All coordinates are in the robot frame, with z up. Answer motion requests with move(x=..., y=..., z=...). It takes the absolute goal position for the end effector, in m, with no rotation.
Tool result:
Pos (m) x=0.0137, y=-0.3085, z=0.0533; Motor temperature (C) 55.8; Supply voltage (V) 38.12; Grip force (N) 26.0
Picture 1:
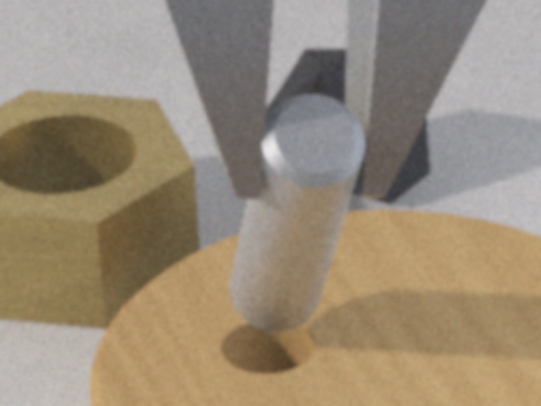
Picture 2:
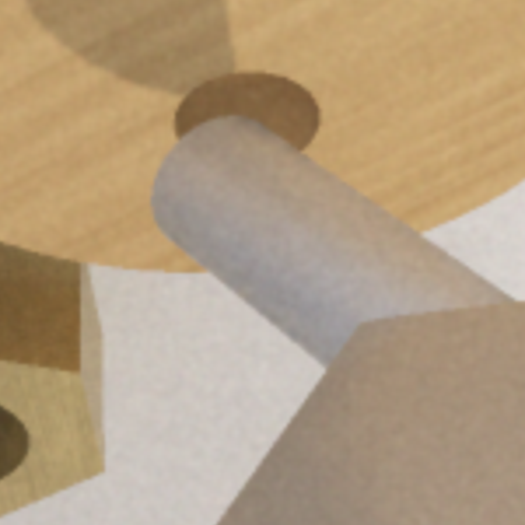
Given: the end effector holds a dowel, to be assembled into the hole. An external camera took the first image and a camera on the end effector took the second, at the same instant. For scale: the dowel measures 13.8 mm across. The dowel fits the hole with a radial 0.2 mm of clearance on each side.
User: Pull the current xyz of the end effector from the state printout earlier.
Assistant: x=0.0137, y=-0.3085, z=0.0533

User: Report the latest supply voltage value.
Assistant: 38.12 V

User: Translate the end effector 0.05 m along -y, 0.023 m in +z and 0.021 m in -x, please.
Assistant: move(x=-0.0073, y=-0.3585, z=0.0763)
